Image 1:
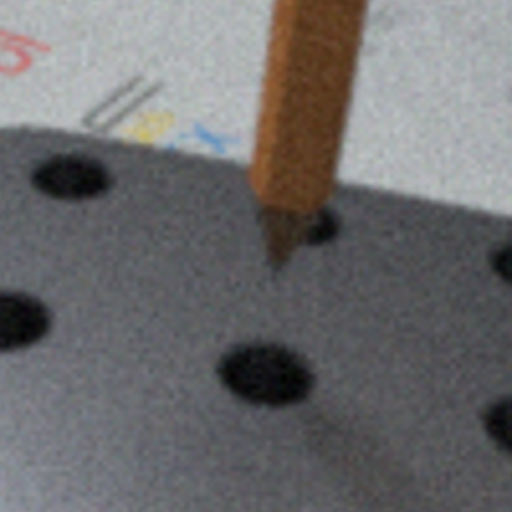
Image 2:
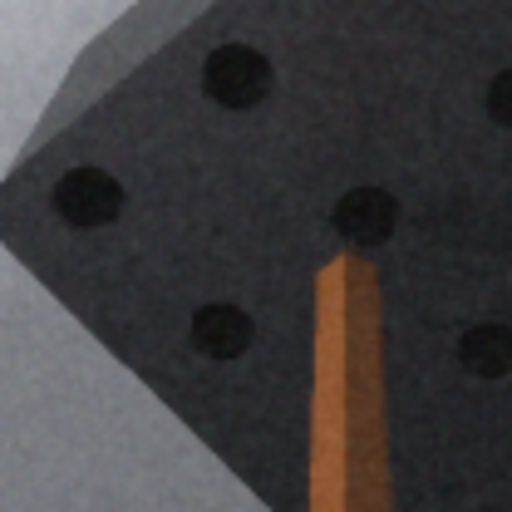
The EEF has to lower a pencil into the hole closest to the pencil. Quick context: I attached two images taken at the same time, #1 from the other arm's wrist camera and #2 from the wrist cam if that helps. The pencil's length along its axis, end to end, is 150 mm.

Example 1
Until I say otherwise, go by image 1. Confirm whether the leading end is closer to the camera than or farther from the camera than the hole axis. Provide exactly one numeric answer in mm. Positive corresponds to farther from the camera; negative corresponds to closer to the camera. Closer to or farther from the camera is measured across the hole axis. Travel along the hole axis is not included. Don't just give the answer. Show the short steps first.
Image 1: leading end at [274, 280], hole at [266, 372]
Image 2: leading end at [349, 240], hole at [367, 219]
Let g be the gap along the axis, d the offset away from image 1's camera, and s the offset to the right in image 1
s ≈ -0.9 mm
In image 1 it looks 10.1 mm out along the axis: 0.75 g + 0.66 d = 10.1
In image 2 it looks 3.0 mm out along the axis: 0.44 g - 0.68 d - 0.59 s = 3.0
Solving: g = 10.6 mm, d = 3.2 mm
=> 3.2
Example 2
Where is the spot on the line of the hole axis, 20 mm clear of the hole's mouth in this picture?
[292, 229]
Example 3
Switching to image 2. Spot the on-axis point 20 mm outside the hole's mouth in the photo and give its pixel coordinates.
[369, 283]
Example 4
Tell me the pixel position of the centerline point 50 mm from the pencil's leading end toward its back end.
[351, 452]
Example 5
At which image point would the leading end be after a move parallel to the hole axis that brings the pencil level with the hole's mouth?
[349, 209]
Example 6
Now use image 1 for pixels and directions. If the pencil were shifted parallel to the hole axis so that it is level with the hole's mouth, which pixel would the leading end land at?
[262, 352]
